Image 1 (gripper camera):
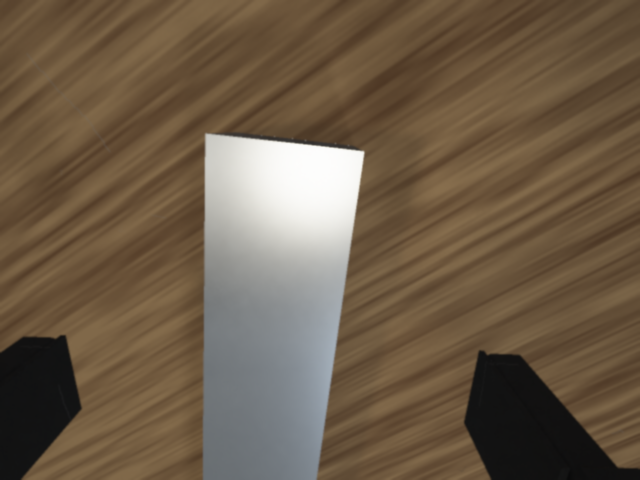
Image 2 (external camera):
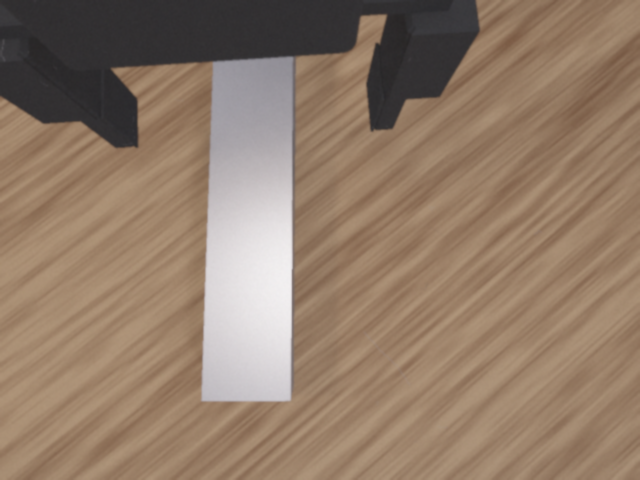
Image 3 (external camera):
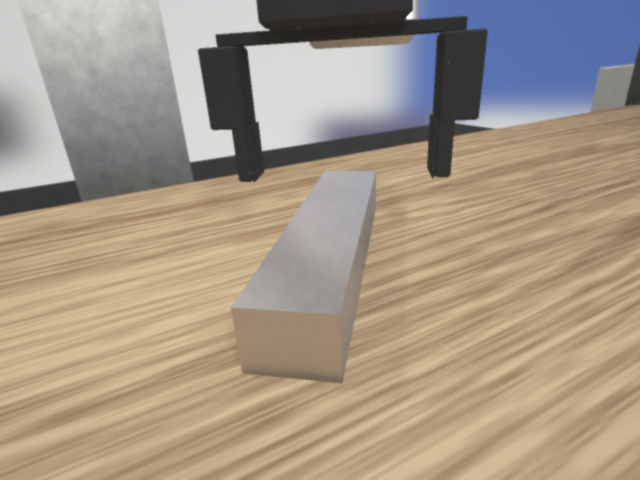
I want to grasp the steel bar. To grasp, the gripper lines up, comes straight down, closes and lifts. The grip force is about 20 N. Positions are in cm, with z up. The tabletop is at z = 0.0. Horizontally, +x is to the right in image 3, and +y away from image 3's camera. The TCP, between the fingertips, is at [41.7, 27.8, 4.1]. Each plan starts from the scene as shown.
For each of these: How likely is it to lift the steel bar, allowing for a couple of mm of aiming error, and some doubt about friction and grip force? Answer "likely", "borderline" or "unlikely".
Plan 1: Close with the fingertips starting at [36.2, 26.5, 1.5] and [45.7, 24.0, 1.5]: borderline
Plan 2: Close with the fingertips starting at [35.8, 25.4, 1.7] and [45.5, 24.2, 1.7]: likely
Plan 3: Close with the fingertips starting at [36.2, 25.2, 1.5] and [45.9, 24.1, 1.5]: likely
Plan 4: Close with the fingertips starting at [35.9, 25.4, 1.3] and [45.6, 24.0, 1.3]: likely
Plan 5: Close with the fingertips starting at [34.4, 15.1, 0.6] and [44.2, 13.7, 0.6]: unlikely
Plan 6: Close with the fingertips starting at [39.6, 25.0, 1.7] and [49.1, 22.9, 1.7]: unlikely
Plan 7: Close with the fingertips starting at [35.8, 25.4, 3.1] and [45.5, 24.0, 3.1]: unlikely
